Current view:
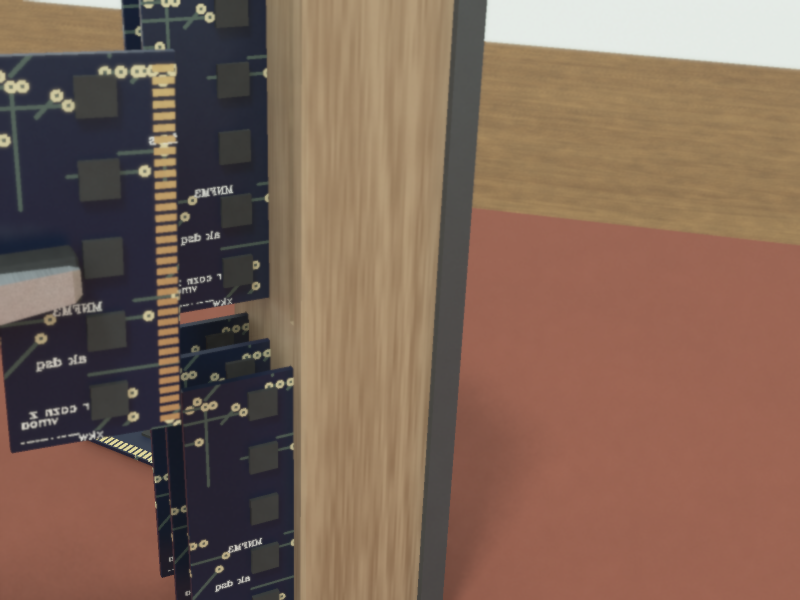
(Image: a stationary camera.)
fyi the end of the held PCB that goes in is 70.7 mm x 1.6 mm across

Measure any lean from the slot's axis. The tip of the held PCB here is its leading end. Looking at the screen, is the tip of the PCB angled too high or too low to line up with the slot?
Too low
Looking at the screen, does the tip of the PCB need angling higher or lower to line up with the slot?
Higher
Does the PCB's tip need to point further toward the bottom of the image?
No
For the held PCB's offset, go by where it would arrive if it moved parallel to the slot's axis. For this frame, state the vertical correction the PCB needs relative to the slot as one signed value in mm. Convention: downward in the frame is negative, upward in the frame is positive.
+12.8 mm
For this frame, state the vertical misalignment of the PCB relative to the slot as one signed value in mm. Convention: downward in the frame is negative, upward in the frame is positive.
-12.8 mm
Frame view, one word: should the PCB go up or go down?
up
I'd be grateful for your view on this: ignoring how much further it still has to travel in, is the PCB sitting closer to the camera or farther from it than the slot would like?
closer
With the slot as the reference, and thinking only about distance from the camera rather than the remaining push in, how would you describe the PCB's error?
Closer to the camera than the target
